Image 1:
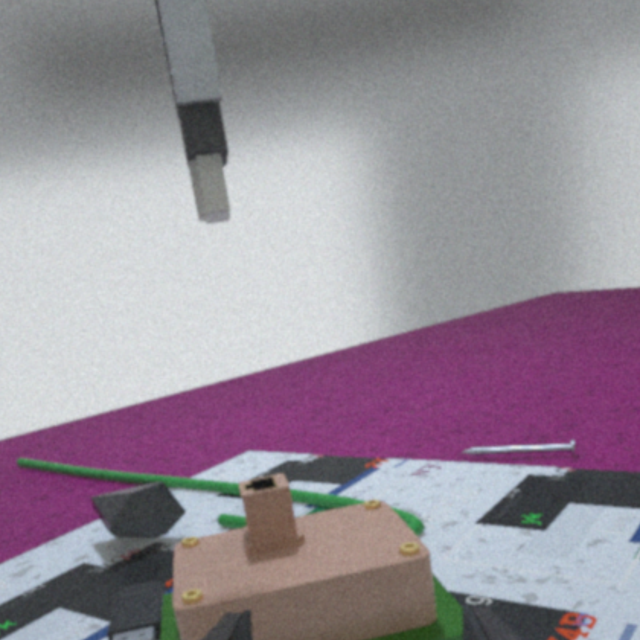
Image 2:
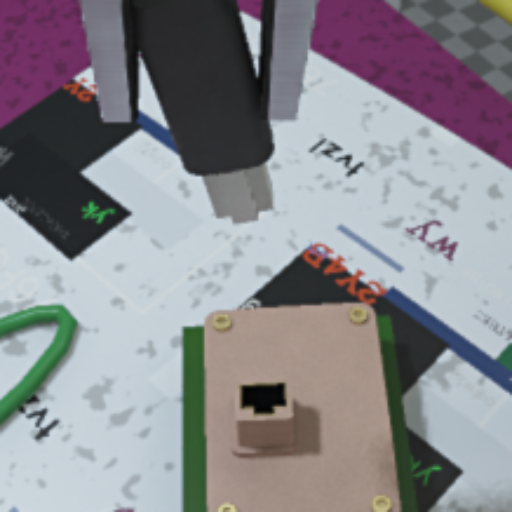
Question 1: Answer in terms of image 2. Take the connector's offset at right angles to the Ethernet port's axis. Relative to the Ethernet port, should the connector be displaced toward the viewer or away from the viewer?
Toward the viewer

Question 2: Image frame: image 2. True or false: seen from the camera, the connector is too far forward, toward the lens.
False

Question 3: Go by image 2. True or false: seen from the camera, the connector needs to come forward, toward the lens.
True

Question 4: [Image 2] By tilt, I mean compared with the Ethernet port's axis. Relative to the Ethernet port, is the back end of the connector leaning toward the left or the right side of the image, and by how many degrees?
Toward the left side, 10 degrees

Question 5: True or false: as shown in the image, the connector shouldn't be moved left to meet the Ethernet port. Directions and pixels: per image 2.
True

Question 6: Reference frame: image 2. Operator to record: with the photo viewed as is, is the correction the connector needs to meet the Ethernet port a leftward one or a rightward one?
Rightward
